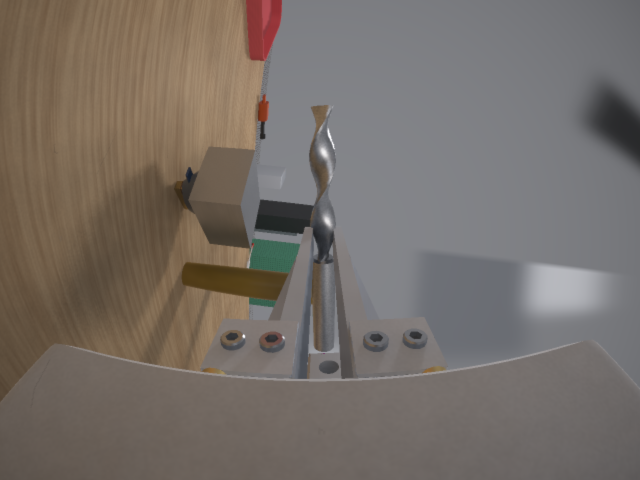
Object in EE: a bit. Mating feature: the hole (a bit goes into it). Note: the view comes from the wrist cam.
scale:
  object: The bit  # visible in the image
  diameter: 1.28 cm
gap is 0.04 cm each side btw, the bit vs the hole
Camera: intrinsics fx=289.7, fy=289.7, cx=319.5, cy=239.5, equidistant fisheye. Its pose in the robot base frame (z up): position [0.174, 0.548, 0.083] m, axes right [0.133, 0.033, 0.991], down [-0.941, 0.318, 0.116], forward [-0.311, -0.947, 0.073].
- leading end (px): (323,346)
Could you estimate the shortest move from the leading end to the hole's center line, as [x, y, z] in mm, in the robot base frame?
[0.5, -1.9, 2.6]
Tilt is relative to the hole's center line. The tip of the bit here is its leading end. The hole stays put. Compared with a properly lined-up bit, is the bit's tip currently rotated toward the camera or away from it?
The tip is rotated 2° away from the camera.
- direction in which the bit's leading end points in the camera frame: [0.01, 0.94, 0.35]
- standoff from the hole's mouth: 19.8 mm
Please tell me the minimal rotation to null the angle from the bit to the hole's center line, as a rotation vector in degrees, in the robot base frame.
[0, 2, -2]
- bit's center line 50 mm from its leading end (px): (323,276)
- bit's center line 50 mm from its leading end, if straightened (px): (320,275)
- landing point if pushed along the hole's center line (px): (324,369)
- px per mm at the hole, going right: 1.5
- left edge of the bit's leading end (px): (315,346)
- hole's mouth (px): (328,366)
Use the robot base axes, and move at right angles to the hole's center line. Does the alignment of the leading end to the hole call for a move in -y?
yes
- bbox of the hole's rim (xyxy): [318, 360, 338, 373]
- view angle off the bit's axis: 48 degrees
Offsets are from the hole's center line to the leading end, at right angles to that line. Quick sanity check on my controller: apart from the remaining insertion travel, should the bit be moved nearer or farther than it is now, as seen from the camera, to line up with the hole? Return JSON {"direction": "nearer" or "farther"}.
{"direction": "farther"}
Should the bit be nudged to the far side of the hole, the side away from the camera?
Yes
